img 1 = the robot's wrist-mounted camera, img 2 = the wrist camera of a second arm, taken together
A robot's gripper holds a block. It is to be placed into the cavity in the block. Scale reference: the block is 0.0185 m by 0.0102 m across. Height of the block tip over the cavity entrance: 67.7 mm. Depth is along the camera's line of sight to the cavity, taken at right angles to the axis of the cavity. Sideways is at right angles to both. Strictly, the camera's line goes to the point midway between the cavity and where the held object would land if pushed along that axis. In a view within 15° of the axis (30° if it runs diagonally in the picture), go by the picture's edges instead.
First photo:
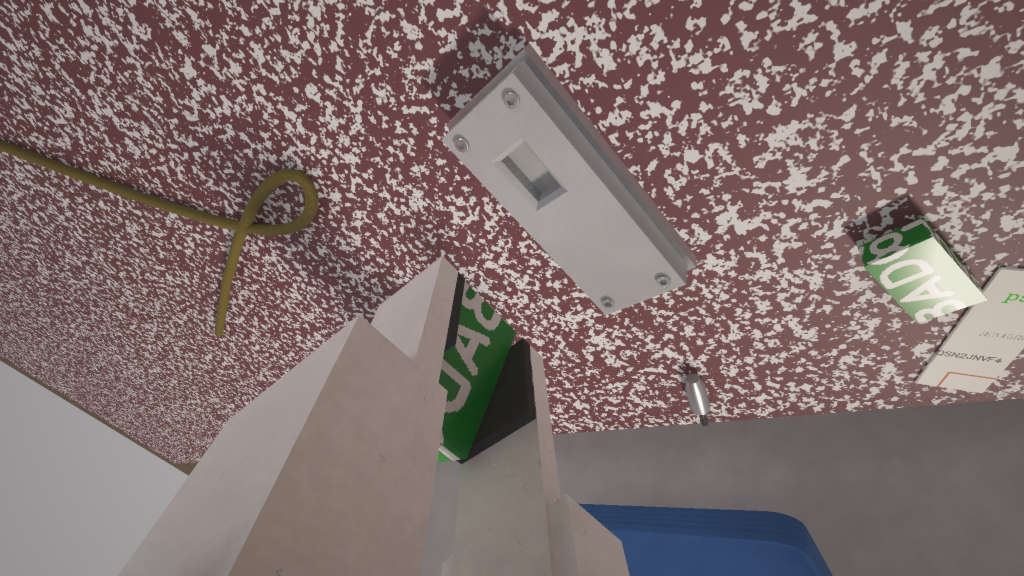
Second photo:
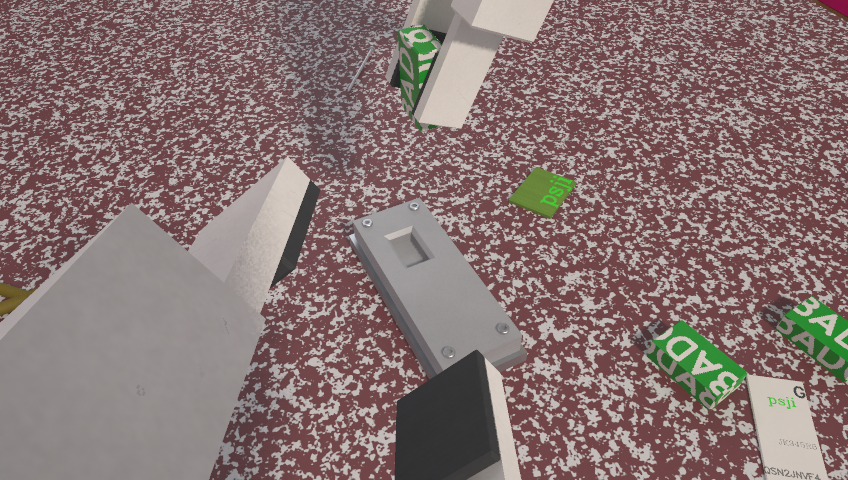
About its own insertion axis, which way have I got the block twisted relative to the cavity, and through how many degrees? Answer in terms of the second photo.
Clockwise, through 3 degrees.

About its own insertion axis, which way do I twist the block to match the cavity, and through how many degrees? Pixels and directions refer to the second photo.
Counterclockwise, through 3 degrees.

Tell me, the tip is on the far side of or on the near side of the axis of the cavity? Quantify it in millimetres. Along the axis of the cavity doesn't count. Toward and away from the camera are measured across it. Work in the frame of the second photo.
3.0 mm to the far side

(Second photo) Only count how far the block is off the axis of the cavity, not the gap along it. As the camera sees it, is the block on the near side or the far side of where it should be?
the far side

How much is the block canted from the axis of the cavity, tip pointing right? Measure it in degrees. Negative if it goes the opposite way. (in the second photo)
0
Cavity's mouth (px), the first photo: [529, 176]
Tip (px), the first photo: [474, 310]
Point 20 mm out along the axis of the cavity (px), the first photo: [511, 209]
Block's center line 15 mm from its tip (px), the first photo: [449, 362]
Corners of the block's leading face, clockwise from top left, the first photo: [435, 291], [461, 277], [513, 329], [486, 339]
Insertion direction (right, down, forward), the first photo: [0.31, -0.67, 0.68]
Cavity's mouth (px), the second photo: [409, 246]
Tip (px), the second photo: [423, 116]
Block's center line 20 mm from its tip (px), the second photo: [422, 69]
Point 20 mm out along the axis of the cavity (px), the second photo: [407, 214]
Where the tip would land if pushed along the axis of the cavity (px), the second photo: [427, 240]
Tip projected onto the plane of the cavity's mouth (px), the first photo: [549, 164]
